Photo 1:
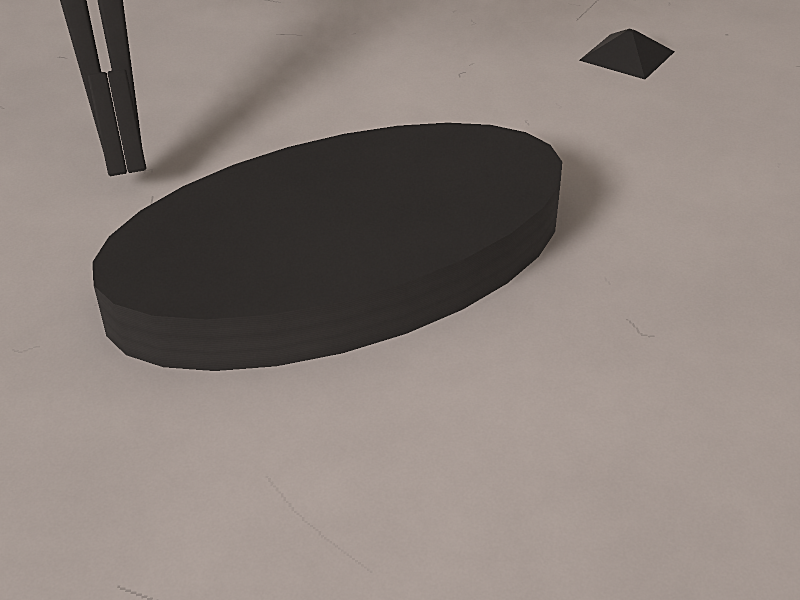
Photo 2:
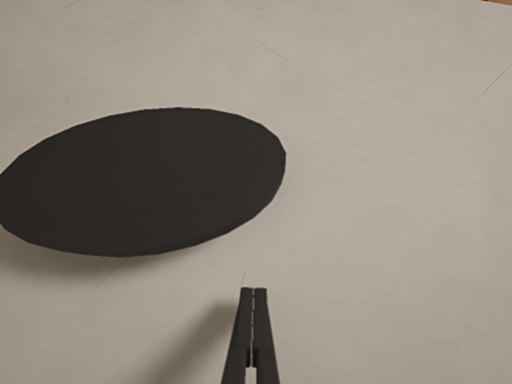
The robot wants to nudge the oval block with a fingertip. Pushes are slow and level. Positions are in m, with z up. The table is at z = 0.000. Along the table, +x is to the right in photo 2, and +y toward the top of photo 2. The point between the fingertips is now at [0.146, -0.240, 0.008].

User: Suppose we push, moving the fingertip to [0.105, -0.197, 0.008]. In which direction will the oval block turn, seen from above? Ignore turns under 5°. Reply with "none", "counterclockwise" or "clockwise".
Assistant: none

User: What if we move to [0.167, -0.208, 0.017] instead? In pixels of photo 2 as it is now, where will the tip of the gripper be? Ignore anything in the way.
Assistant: [295, 227]
